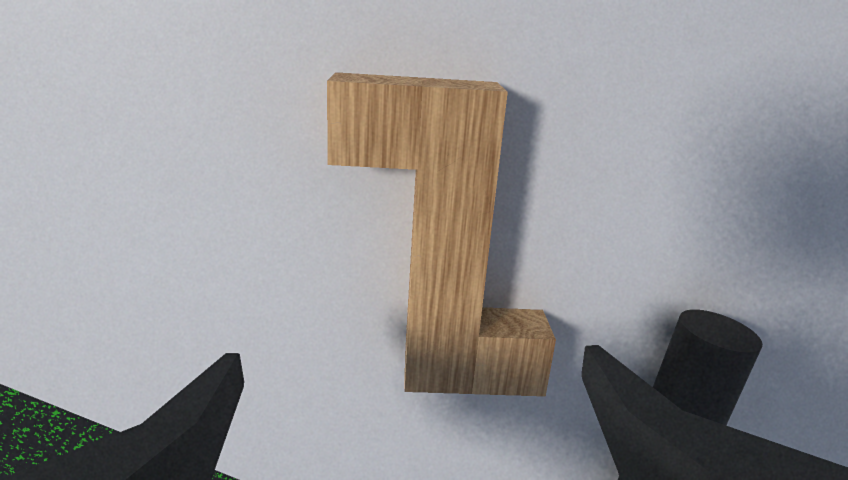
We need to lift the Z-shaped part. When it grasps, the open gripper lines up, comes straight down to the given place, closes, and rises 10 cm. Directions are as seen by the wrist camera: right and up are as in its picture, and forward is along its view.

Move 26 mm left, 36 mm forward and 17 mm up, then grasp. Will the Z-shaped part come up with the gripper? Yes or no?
No

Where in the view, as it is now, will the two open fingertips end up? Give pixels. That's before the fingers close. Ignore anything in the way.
[190, 274] and [452, 269]

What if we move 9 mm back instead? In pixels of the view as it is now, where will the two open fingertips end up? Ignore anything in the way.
[227, 378] and [596, 370]

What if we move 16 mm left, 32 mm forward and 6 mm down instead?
[222, 362] and [490, 356]

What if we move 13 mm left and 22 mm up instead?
[181, 262] and [523, 256]
